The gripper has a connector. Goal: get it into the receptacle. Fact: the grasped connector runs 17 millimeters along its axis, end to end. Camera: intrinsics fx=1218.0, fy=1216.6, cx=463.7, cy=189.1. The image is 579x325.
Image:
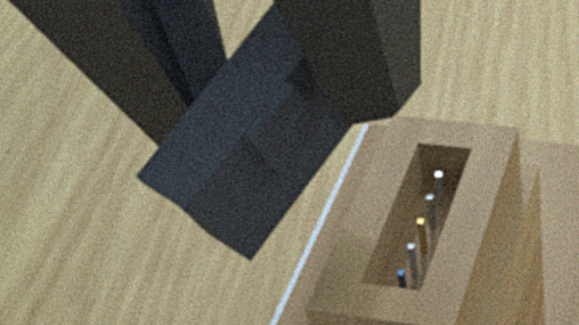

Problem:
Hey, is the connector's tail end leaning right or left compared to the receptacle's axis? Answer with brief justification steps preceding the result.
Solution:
Leading end at (293, 164)
10 mm back along its center line: (261, 123)
If it were straight, that would be at (278, 94)
The difference has a component of 20.8 px left
At about 9.38 px/mm, that's 20.8 / 9.38 = 2.2 mm
Its tail end leans asin(2.2 / 10) = 13° that way, so its leading end points right
So: left
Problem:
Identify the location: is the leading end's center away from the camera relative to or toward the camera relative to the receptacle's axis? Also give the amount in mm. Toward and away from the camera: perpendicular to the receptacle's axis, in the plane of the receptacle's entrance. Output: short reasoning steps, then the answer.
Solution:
Leading end at (293, 164), receptacle at (419, 211)
Gap along the axis ≈ 7.1 mm
Pushed straight in, it lands at (303, 209)
Its miss has a component of 22.4 px away from the camera
Scale that way ≈ 5.75 px/mm
Offset = 22.4 / 5.75 = 3.9 mm
So: away, 3.9 mm
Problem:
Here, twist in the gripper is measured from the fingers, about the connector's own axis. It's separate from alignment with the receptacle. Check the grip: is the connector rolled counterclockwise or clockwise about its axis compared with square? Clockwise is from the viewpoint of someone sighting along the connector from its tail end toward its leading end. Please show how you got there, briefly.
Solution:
Across its leading end, its midline runs from (229, 248) to (355, 83)
Square in the fingers, that would run from (281, 262) to (305, 73)
So it's rolled about 32° clockwise
So: clockwise
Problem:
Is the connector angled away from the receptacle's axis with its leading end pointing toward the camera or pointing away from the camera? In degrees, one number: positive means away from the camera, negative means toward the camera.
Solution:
+20
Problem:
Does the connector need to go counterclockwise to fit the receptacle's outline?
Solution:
Yes
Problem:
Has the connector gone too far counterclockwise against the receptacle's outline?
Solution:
No
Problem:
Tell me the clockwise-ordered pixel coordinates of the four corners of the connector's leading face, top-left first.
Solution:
(333, 71), (377, 94), (251, 262), (208, 235)
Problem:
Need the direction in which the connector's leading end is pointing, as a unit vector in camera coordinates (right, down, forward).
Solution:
[0.22, 0.42, 0.88]
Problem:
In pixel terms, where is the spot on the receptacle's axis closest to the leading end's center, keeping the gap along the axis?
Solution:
(413, 166)
